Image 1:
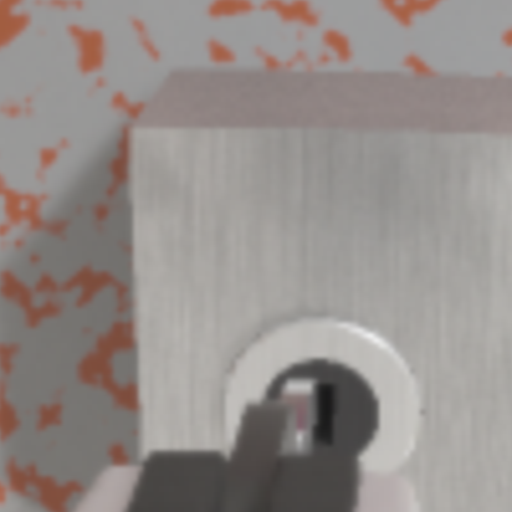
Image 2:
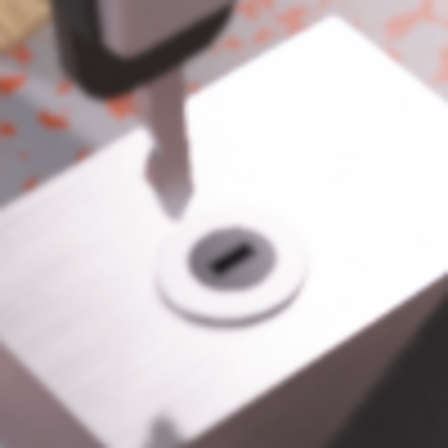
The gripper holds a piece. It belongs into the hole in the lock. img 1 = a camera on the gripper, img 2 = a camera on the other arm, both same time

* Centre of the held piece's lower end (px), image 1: (302, 390)
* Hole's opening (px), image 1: (320, 414)
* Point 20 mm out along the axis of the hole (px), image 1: (304, 494)
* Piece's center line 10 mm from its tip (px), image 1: (293, 431)
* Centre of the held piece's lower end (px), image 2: (172, 216)
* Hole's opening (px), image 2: (232, 259)
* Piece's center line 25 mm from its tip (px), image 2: (155, 74)
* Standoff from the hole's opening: 15.4 mm
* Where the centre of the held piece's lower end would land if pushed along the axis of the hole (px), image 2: (182, 295)
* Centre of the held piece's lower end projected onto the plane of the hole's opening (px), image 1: (314, 334)
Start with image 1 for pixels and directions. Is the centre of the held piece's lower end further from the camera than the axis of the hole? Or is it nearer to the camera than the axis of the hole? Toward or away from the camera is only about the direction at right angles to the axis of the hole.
Nearer
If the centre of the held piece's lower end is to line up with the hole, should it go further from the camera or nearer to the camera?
Further
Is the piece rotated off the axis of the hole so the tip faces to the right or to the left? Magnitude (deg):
0°
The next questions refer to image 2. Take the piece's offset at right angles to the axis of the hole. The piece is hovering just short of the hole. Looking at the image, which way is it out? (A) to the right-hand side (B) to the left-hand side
B
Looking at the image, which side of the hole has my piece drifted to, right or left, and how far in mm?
Left, 7.1 mm
